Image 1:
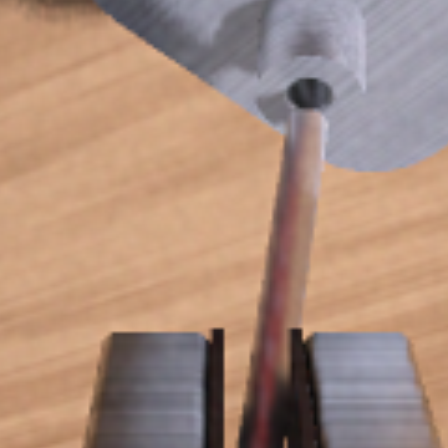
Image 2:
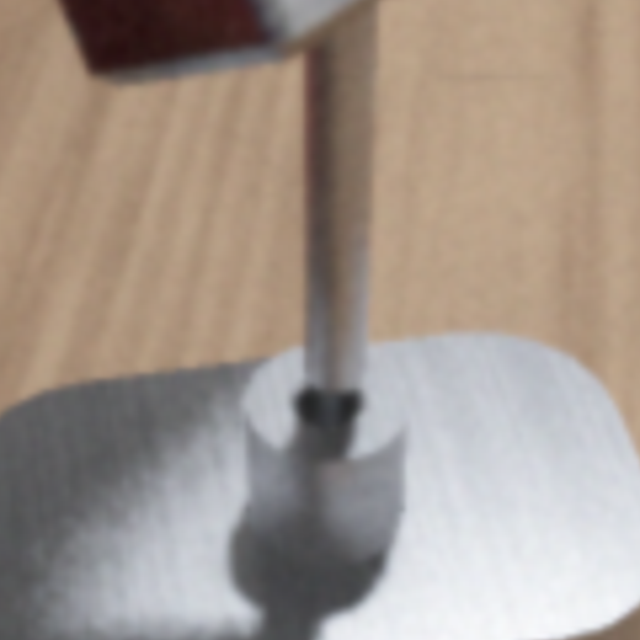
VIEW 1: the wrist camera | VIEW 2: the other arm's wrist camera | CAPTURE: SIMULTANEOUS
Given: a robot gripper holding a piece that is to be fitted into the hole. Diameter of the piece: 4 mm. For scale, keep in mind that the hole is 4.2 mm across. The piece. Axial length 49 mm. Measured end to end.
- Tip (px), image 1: x=307, y=124
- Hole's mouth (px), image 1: x=308, y=96
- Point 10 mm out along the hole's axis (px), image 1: x=305, y=170
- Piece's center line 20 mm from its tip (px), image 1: x=283, y=289
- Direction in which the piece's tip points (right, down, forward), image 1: [0.14, -0.80, 0.58]
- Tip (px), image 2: x=335, y=368
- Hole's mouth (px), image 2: x=327, y=400
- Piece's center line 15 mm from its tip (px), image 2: x=338, y=198
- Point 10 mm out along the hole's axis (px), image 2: x=329, y=284
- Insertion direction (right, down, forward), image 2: [0.00, 0.78, 0.62]
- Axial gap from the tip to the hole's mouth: 3.2 mm
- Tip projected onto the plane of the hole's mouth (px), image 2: x=334, y=404
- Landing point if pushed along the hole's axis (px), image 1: x=308, y=100
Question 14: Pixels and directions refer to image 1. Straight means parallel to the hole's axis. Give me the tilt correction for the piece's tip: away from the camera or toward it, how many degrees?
Away from the camera, 3°
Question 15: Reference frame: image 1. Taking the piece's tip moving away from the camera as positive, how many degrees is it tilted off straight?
-3°
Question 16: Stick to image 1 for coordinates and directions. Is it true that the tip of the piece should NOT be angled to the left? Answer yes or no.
no
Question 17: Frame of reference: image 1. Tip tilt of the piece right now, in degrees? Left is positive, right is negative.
-4°
